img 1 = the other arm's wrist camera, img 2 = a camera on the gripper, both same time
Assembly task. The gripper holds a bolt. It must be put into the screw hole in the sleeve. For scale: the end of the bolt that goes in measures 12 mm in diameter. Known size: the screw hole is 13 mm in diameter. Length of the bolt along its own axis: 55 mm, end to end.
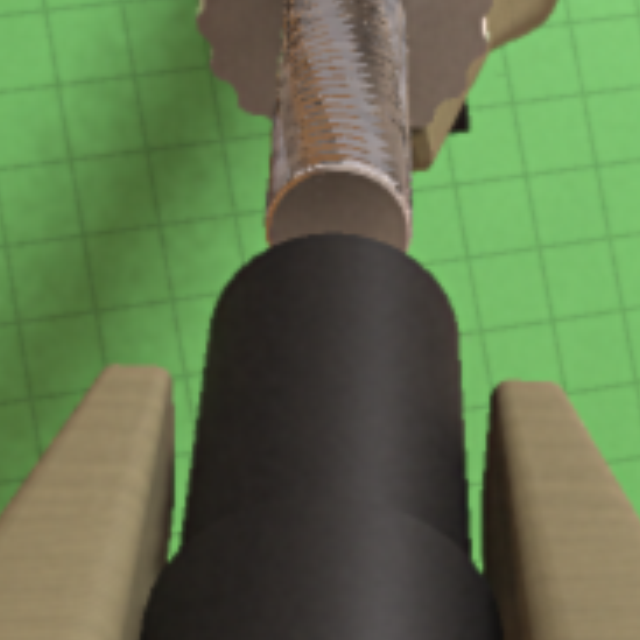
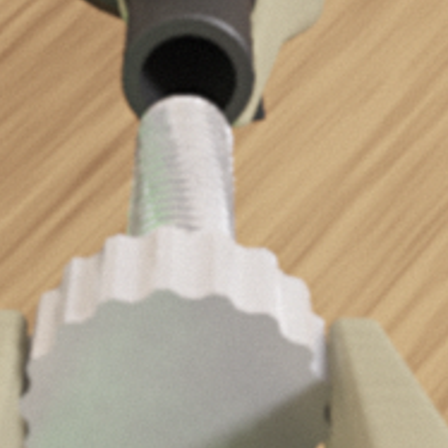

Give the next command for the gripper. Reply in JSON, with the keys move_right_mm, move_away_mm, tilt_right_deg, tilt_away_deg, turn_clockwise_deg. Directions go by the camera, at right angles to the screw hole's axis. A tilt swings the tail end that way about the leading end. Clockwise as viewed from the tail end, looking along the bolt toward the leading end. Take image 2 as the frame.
{"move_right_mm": 0.4, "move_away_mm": -0.1, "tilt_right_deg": 0, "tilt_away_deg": 0, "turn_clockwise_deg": 0}
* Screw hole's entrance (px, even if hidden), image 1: [333, 341]
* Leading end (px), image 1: [338, 233]
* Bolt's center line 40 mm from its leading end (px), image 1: [343, 33]
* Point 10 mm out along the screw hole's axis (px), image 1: [336, 272]
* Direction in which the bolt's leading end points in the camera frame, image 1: [-0.01, 0.57, -0.82]
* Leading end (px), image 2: [183, 139]
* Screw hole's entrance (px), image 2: [188, 80]
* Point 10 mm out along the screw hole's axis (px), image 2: [187, 113]
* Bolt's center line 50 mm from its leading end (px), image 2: [176, 384]
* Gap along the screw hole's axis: 17 mm
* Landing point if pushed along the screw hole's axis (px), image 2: [184, 80]
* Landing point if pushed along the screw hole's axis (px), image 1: [334, 346]
